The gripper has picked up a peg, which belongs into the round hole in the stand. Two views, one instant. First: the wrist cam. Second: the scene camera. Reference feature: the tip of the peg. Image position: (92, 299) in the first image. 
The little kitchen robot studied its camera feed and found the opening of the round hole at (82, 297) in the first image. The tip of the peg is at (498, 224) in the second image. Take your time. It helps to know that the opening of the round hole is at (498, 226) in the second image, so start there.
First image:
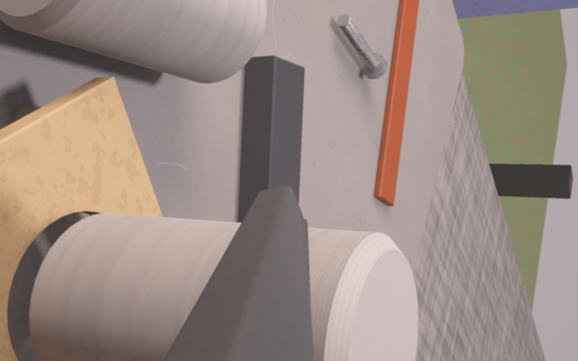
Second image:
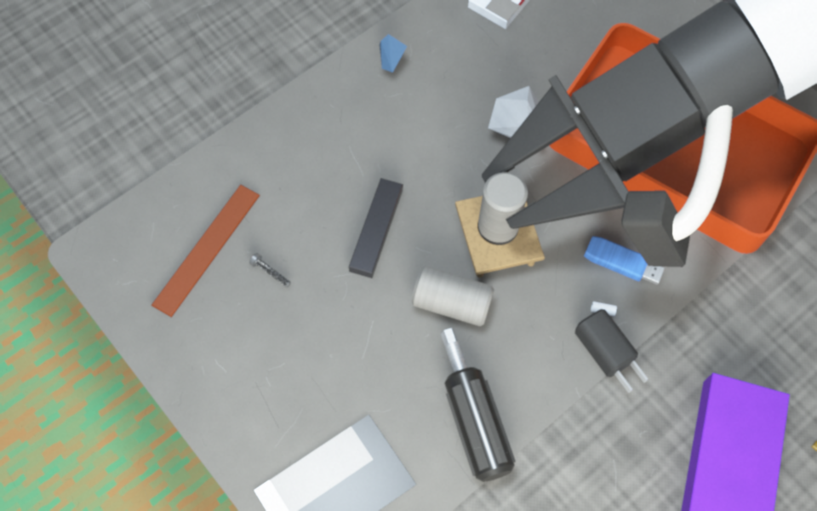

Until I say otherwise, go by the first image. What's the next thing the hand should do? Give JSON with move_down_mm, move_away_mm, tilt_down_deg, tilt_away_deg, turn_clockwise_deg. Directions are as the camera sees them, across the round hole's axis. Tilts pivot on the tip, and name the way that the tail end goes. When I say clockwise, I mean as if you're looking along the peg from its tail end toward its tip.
{"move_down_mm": 0.0, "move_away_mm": 0.0, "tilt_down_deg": 0, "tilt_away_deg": -1, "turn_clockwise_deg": 0}

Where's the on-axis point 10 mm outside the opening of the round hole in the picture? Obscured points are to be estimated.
(127, 305)

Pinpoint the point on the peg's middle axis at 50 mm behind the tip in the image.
(385, 345)

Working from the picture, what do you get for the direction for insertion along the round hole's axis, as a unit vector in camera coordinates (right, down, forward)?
[-0.87, -0.03, 0.50]

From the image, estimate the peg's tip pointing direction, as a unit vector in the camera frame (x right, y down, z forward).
[-0.87, -0.03, 0.49]

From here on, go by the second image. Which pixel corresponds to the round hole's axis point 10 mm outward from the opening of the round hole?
(499, 220)

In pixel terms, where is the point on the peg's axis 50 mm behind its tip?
(505, 190)

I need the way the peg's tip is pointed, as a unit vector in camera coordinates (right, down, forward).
[-0.01, 0.40, 0.91]

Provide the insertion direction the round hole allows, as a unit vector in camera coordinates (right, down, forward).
[-0.02, 0.40, 0.92]

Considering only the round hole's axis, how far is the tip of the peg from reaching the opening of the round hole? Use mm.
2.4 mm

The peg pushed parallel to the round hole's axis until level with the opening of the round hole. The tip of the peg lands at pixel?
(498, 226)

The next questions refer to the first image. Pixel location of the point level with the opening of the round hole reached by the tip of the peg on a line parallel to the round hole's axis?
(82, 297)
